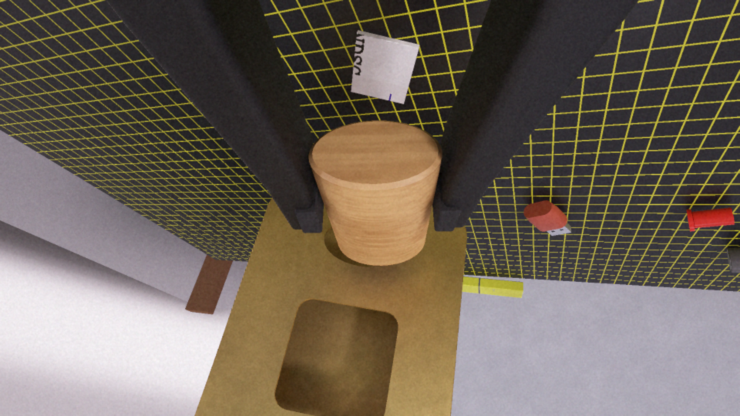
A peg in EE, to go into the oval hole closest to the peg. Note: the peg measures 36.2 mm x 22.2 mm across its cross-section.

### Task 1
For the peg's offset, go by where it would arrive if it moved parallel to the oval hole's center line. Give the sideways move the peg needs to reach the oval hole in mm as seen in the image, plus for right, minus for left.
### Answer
-7.8 mm
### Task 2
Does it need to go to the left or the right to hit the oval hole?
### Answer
left
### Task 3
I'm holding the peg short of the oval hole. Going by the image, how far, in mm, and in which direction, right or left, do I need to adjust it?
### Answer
7.8 mm, left
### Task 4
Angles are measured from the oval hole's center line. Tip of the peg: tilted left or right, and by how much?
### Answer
Right by 2°
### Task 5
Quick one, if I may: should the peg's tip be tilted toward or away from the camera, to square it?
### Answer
Toward
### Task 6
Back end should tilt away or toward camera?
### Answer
away
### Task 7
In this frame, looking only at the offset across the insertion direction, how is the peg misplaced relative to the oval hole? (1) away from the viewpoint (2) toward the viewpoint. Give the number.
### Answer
2
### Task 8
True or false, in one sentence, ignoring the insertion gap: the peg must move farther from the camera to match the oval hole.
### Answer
True, it must move farther from the camera.
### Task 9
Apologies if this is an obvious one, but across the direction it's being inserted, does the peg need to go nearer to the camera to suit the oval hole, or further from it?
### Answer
further
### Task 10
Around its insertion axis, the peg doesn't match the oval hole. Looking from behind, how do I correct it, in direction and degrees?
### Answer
Clockwise by 11°
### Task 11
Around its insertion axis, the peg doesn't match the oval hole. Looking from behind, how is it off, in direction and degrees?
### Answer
Counter-clockwise by 11°
